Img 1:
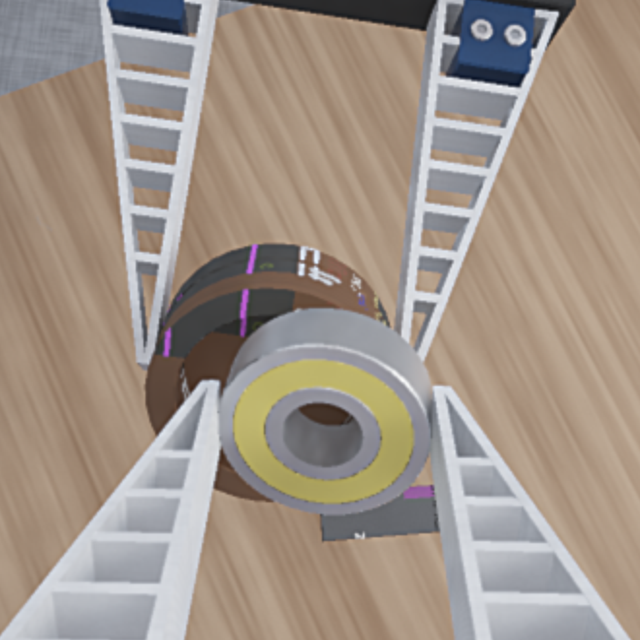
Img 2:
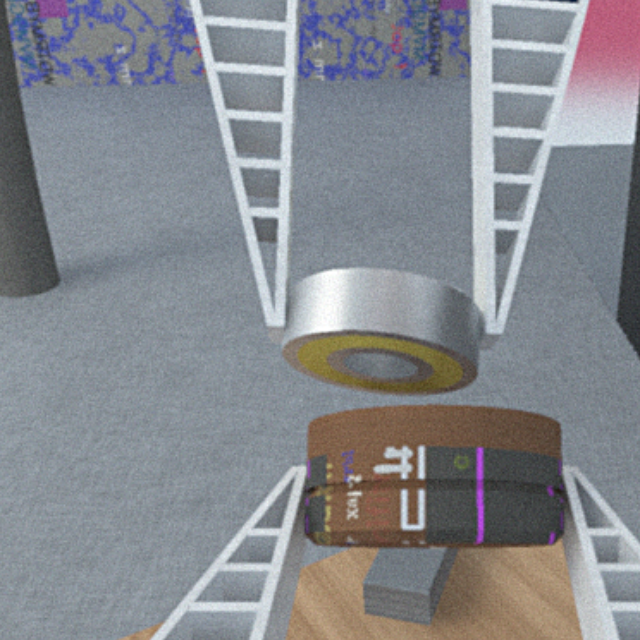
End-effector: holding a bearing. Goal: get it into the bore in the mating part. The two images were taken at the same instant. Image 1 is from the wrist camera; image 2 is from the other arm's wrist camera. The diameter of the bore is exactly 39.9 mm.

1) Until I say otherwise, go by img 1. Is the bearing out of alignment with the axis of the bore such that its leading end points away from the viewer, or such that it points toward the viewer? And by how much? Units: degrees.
toward, 4°
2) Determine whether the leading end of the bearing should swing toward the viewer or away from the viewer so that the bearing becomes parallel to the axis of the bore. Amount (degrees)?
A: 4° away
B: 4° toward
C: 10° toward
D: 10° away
A
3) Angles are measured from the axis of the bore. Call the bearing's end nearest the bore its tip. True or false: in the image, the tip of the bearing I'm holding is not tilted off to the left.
True
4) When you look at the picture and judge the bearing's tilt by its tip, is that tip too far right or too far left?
The tip is too far right.
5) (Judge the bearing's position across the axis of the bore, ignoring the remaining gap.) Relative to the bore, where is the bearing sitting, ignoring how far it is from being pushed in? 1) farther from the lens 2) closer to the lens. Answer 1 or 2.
2
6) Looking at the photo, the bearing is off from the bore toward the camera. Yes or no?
Yes
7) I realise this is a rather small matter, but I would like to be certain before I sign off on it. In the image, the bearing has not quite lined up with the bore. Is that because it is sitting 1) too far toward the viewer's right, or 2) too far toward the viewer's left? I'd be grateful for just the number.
1
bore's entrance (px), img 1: (271, 401)
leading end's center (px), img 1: (330, 395)
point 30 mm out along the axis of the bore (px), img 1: (260, 493)
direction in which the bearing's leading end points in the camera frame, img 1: [0.11, -0.52, 0.85]
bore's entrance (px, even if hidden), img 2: (434, 429)
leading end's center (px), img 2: (380, 366)
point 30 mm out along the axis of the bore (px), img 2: (434, 292)
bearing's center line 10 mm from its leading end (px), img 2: (385, 320)
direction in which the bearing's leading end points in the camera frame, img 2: [-0.09, 0.95, -0.29]
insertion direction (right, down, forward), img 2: [0.00, 0.98, -0.21]
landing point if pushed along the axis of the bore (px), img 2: (379, 420)
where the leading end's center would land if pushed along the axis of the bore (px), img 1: (330, 366)
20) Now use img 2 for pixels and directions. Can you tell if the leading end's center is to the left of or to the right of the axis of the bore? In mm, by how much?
left, 11.1 mm
